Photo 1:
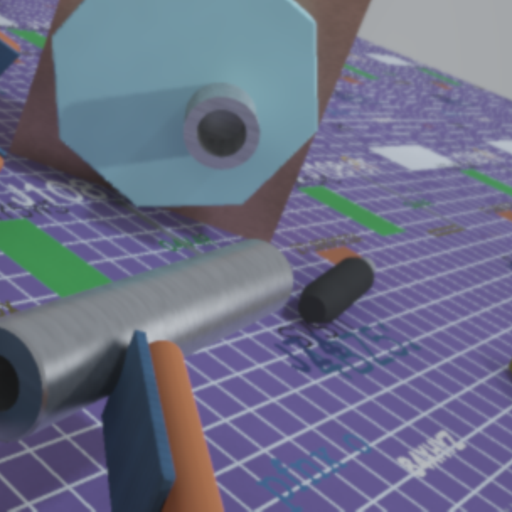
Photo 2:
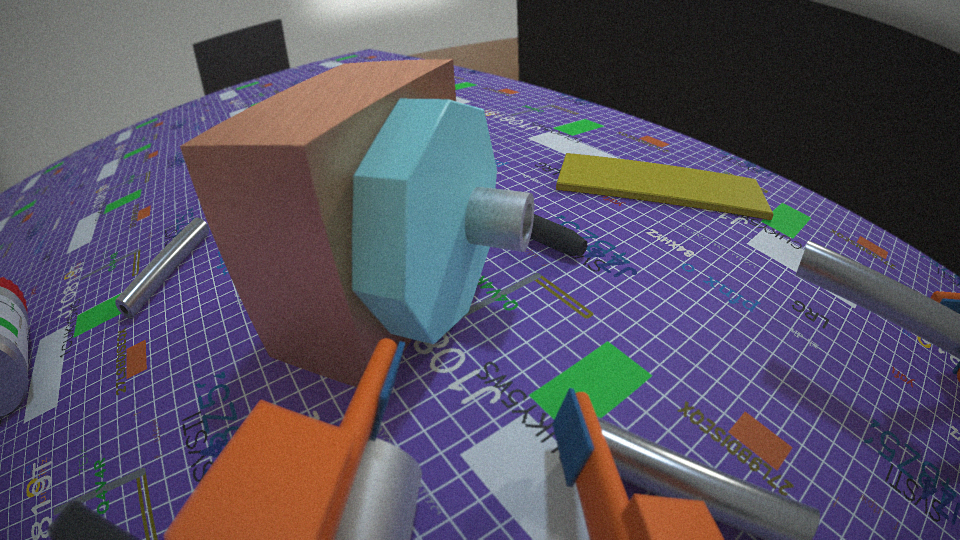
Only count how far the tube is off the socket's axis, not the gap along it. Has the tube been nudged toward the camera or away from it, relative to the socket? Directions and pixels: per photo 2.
Away from it
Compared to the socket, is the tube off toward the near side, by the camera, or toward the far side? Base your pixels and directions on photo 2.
Toward the far side, 2 mm.
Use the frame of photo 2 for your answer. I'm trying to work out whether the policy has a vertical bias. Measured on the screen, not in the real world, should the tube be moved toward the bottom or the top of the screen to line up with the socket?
Bottom
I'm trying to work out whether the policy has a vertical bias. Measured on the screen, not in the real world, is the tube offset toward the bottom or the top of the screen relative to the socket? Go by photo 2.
Top
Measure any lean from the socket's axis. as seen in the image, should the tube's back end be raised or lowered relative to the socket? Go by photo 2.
it should be raised.
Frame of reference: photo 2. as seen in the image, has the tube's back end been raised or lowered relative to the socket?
it's been lowered.
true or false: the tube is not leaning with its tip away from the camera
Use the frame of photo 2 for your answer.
false
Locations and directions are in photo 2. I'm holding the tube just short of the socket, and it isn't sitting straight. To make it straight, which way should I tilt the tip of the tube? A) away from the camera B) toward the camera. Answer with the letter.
B
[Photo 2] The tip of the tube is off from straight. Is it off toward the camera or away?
away
